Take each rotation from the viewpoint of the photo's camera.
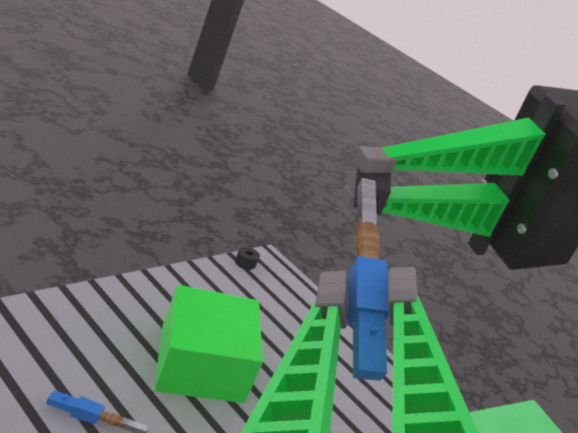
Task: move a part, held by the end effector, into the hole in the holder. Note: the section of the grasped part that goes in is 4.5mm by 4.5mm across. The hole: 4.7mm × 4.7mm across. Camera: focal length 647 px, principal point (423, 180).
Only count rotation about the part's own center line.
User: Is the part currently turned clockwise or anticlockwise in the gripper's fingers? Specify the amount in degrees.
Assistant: Clockwise, 24 degrees
